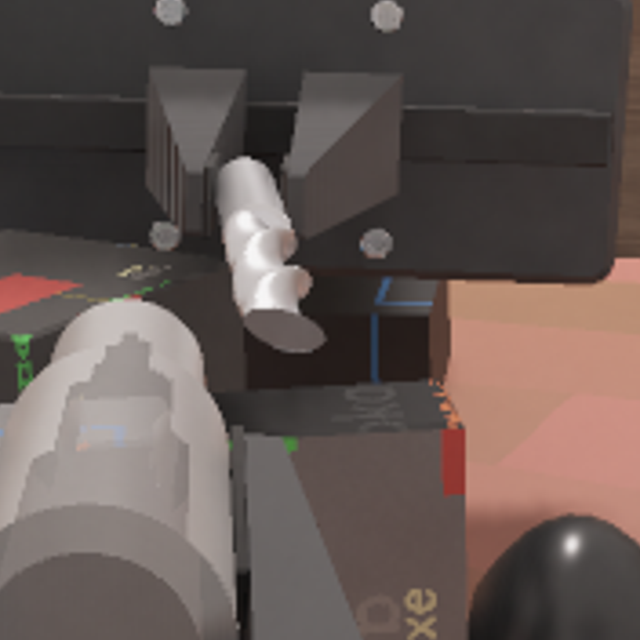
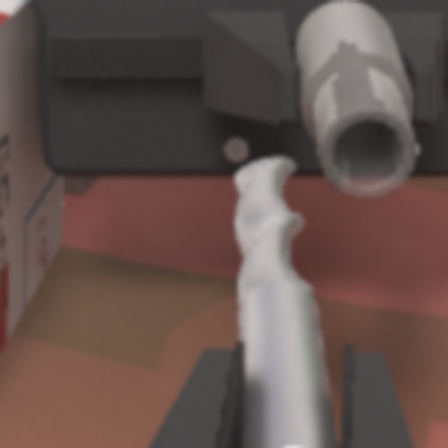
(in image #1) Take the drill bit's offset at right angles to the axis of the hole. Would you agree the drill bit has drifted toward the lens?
Yes

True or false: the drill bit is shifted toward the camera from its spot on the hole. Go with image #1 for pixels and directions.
True

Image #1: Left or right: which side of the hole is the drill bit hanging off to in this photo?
right

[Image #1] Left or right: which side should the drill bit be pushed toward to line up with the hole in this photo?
left

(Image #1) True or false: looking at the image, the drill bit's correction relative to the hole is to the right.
False
